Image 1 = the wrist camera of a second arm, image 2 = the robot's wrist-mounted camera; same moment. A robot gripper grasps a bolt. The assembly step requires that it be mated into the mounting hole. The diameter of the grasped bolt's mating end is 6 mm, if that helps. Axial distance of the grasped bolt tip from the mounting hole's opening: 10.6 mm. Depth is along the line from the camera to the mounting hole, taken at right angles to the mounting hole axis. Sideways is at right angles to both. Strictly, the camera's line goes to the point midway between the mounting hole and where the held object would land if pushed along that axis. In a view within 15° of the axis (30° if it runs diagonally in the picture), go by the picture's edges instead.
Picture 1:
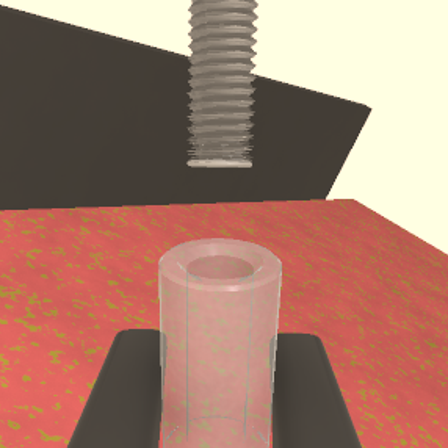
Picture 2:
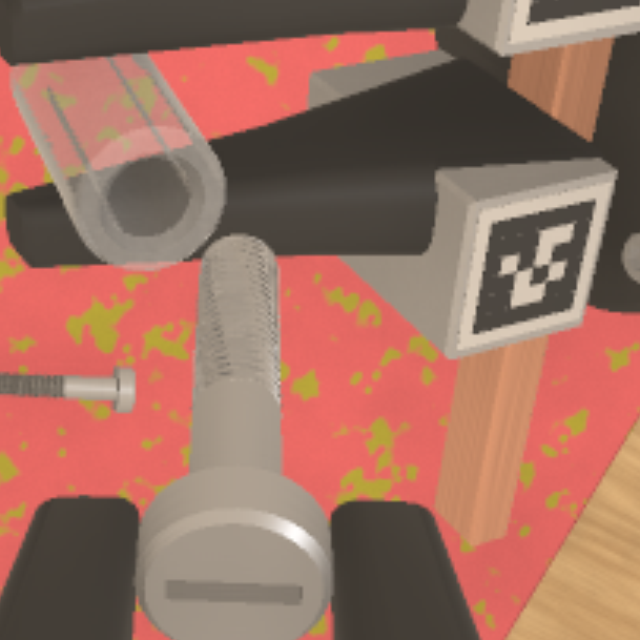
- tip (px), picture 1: [219, 166]
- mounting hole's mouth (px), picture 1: [220, 260]
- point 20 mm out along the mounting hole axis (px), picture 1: [225, 45]
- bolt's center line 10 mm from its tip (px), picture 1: [222, 45]
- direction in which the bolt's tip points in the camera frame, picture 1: [-0.02, 0.97, 0.24]
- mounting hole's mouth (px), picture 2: [152, 203]
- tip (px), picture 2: [238, 268]
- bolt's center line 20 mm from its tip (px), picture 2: [236, 426]
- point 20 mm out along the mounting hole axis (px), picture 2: [229, 338]
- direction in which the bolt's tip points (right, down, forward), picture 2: [0.01, -0.67, 0.74]
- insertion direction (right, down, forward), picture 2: [-0.31, -0.64, 0.70]
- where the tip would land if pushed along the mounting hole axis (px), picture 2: [197, 201]
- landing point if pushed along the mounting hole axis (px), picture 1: [217, 276]
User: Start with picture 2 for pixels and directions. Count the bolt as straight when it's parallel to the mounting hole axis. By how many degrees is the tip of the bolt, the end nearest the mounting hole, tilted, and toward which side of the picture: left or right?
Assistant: 16.2° to the right
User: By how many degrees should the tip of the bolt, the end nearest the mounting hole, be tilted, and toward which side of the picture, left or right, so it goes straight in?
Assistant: 16.2° to the left
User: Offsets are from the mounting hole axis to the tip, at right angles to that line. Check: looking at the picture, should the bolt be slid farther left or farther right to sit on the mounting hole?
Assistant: Farther left
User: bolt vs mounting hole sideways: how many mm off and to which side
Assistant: 3 mm, right
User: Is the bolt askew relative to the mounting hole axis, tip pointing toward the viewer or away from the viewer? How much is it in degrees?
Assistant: 9.1° away
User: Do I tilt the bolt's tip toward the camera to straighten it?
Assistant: Yes.
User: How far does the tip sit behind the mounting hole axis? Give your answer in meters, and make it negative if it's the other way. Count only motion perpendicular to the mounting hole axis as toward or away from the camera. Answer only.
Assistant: 0.002
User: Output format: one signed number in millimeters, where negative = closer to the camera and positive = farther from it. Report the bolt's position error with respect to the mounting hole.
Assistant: 2
